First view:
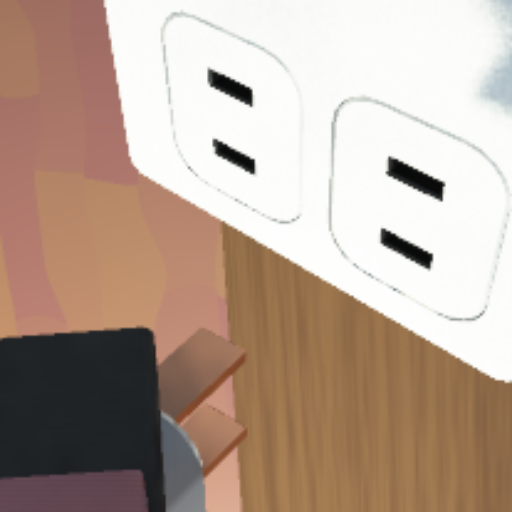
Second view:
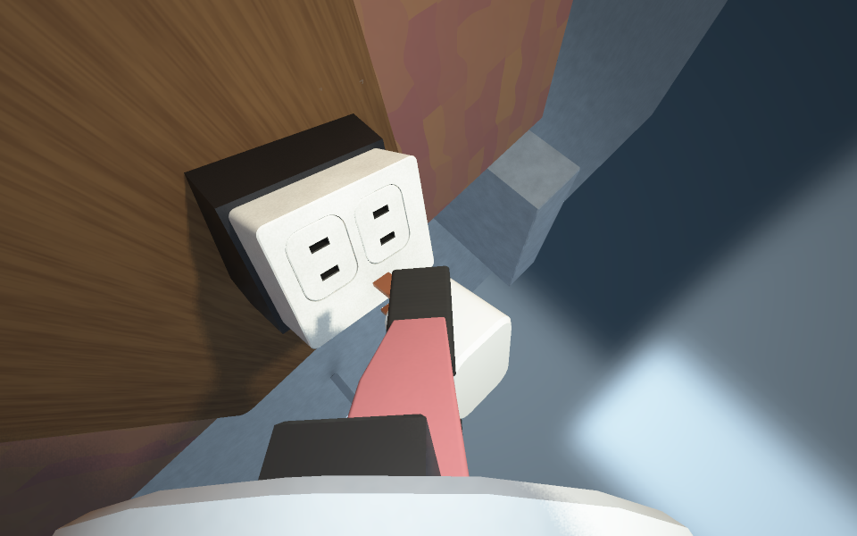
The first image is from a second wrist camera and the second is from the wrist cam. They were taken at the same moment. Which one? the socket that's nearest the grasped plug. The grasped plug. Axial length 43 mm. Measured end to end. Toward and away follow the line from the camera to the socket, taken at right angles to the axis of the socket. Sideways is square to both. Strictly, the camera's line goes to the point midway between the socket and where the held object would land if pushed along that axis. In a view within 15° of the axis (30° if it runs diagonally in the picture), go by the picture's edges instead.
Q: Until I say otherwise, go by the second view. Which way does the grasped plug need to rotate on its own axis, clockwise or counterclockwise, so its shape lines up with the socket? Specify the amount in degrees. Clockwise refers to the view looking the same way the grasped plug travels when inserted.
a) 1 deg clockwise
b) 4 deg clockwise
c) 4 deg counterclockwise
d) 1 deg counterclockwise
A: b
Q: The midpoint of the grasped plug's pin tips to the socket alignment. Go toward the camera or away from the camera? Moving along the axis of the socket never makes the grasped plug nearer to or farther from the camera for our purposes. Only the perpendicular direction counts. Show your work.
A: The second view: tip at (384, 291), socket at (325, 259)
The first view: tip at (226, 381), socket at (410, 215)
Let g be the gap along the axis, d the offset away from the second view's camera, and s the offset downward in the second view
s ≈ -0.7 mm
In the second view it looks 21.0 mm out along the axis: 0.59 g + 0.81 d = 21.0
In the first view it looks 27.3 mm out along the axis: 0.8 g - 0.32 d - 0.51 s = 27.3
Solving: g = 34.1 mm, d = 1.1 mm
Answer: toward
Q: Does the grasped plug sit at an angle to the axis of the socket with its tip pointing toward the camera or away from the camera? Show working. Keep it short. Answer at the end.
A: Tip at (384, 291)
30 mm back along its center line: (449, 345)
If it were straight, that would be at (452, 332)
The difference has a component of 4.9 px away from the camera
At about 1.9 px/mm, that's 4.9 / 1.9 = 2.6 mm
Its back end leans asin(2.6 / 30) = 5° that way, so its tip points toward the camera
Answer: toward
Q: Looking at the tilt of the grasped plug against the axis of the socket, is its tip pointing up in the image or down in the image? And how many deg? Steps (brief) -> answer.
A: Tip at (384, 291)
30 mm back along its center line: (449, 345)
If it were straight, that would be at (452, 332)
The difference has a component of 12.5 px down in the image
At about 3.66 px/mm, that's 12.5 / 3.66 = 3.4 mm
Its back end leans asin(3.4 / 30) = 7° that way, so its tip points up in the image
Answer: up, 7 deg
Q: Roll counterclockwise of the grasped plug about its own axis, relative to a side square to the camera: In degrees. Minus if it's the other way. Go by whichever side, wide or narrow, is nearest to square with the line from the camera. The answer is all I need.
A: -24
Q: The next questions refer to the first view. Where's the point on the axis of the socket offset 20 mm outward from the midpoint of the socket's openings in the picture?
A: (311, 312)
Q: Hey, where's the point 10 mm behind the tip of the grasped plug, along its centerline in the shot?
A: (170, 434)
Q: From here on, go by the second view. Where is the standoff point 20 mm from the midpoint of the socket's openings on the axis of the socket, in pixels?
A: (355, 277)
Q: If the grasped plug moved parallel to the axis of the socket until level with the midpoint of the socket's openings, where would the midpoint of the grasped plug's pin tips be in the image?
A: (328, 259)
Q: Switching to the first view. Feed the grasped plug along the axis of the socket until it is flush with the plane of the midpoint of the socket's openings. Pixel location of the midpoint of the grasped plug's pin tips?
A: (402, 208)
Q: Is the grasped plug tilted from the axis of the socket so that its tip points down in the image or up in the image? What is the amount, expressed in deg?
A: down, 1 deg
